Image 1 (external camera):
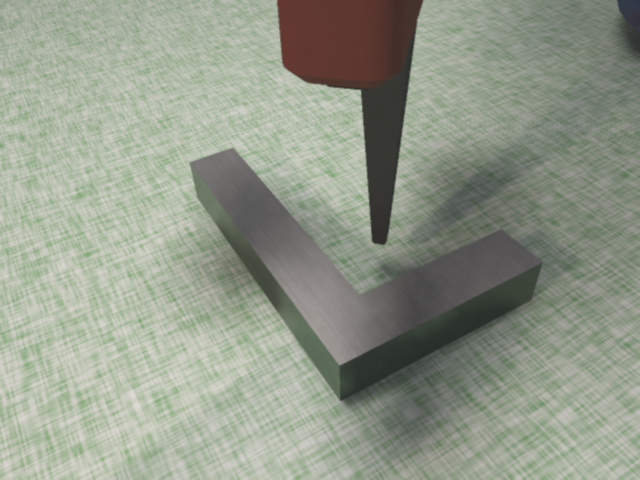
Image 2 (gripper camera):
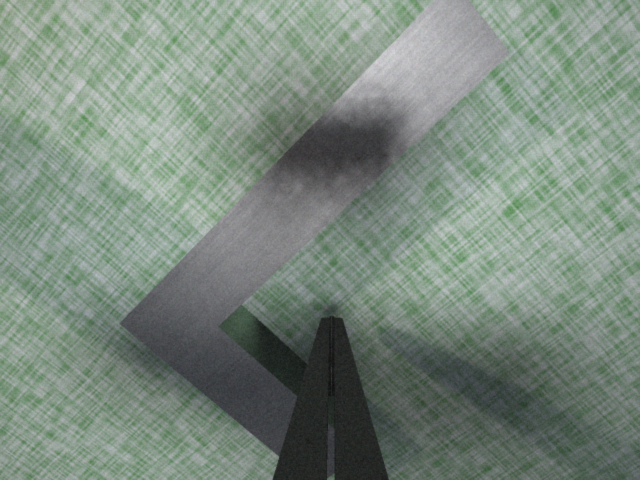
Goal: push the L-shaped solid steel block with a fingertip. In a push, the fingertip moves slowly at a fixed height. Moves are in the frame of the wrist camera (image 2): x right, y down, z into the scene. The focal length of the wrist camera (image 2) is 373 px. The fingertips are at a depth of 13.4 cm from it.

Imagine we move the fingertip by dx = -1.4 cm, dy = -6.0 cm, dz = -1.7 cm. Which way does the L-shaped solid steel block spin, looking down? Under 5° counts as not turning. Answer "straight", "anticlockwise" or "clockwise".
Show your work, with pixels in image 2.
The push goes from (331, 323) to (287, 143).
In image 2, it goes mostly up.
The center of mass is at (287, 269). Projected to the push's height, it's at (285, 275).
The push's line passes right of the center of mass.
Pushing up, right of the center of mass, turns it counterclockwise.
Answer: anticlockwise

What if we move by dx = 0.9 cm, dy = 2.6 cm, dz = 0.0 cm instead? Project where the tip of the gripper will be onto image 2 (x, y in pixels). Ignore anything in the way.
(357, 396)
